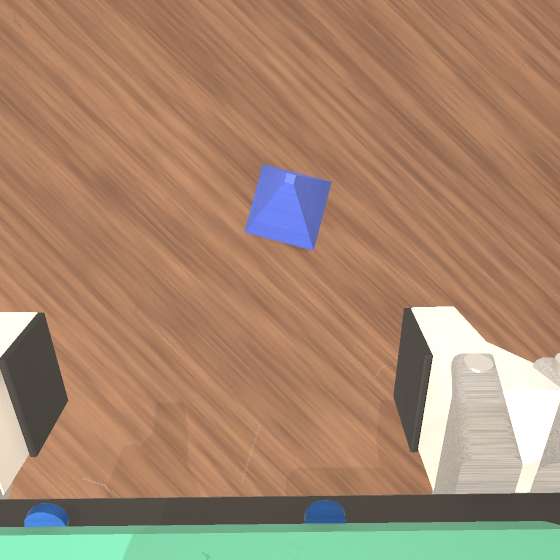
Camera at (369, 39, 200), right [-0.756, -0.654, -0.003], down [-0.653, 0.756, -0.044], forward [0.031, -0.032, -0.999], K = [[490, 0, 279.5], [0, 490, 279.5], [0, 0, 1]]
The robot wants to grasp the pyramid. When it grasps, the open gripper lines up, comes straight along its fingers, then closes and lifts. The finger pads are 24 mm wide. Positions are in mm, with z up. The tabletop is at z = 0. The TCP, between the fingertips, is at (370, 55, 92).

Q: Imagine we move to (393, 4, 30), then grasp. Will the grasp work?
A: Yes.

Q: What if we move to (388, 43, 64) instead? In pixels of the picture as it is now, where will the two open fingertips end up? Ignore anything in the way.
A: (83, 270) and (352, 266)
